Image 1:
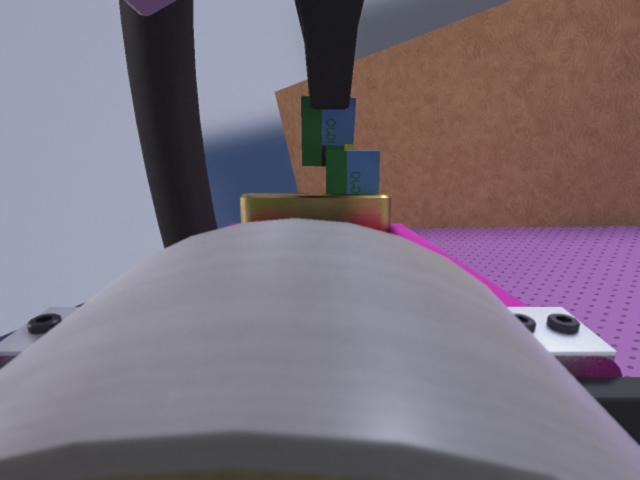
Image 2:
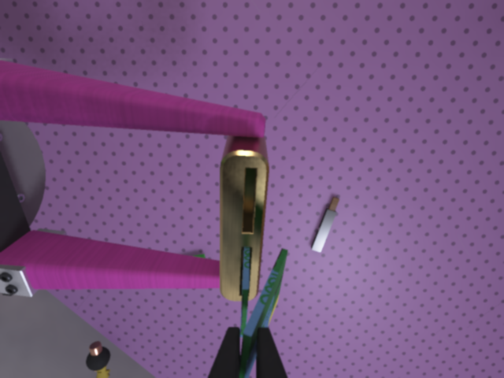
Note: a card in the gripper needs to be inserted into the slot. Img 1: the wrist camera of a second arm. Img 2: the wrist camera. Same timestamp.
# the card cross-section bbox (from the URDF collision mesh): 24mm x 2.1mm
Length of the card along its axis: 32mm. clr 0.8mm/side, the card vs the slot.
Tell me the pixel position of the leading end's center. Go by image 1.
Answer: (327, 166)

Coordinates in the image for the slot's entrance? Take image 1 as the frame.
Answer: (281, 193)

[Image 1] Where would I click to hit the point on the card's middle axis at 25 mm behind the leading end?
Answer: (328, 113)

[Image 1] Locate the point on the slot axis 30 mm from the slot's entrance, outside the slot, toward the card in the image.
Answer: (280, 125)

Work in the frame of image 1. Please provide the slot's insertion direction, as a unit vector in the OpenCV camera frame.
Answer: [0.00, 0.98, 0.19]

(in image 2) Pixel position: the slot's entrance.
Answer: (249, 202)

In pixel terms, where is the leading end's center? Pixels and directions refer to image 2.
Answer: (279, 275)

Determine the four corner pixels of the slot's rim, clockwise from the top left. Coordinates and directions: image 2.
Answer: (245, 167), (257, 168), (252, 233), (242, 232)

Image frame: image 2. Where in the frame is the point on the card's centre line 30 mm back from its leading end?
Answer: (246, 357)

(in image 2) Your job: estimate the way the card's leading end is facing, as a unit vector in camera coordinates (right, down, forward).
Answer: [0.36, -0.43, 0.83]

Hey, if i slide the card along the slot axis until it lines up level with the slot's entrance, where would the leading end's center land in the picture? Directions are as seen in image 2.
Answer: (277, 251)

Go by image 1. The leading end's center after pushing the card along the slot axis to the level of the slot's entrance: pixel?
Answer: (327, 191)

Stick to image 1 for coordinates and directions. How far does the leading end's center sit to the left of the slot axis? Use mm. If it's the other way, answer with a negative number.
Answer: -21.3

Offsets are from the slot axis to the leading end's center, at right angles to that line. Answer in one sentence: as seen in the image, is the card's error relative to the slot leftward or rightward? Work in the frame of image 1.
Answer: Its error is rightward.

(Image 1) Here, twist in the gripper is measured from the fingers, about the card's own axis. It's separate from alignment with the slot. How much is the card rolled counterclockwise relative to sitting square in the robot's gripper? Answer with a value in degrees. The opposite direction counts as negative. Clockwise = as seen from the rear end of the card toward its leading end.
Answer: -5

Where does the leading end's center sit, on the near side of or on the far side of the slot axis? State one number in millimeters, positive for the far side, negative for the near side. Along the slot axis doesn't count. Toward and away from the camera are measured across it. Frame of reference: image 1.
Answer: 10.5

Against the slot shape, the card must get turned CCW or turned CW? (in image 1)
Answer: CCW

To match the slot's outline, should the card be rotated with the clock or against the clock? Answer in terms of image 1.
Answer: against

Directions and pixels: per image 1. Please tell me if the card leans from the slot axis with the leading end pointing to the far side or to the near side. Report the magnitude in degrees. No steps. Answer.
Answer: far side, 21°

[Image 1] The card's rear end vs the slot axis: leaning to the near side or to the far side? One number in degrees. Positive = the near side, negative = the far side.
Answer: 21

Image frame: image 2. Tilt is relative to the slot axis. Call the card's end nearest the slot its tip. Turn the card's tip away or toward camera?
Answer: toward
